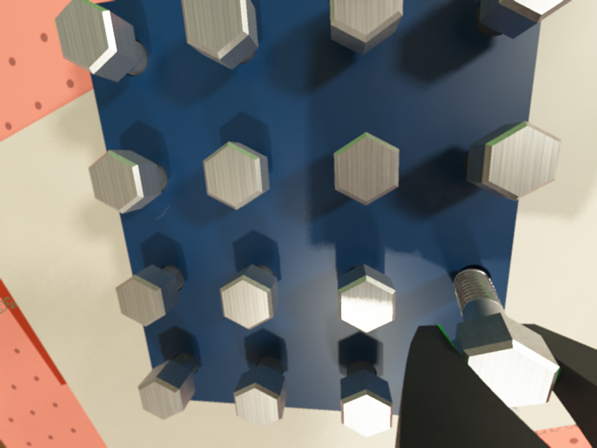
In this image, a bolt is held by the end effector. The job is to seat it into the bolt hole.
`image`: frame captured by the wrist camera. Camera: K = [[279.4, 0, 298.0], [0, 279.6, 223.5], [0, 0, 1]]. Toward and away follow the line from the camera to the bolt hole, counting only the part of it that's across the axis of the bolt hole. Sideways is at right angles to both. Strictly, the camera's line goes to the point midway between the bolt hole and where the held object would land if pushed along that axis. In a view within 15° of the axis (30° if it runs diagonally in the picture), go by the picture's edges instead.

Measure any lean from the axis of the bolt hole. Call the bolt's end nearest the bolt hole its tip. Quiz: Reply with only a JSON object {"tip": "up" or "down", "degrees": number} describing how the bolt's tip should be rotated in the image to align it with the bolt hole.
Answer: {"tip": "down", "degrees": 14}
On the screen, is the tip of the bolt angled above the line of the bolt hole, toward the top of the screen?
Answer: Yes
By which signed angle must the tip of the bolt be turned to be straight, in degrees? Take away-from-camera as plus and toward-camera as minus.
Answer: -5°
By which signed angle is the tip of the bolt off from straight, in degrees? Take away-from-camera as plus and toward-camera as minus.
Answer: +5°
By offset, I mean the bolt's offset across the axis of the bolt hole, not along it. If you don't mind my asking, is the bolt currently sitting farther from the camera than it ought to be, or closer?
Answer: closer
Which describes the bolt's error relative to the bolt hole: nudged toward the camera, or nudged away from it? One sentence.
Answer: It's nudged toward the camera.
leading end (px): (471, 282)
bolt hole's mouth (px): (472, 280)
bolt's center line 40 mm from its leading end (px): (502, 367)
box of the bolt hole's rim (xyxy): [454, 264, 491, 295]
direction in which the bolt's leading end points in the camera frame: [0.35, -0.35, 0.87]
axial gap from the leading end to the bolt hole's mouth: 2.8 mm
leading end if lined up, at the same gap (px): (476, 283)
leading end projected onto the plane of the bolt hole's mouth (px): (467, 279)
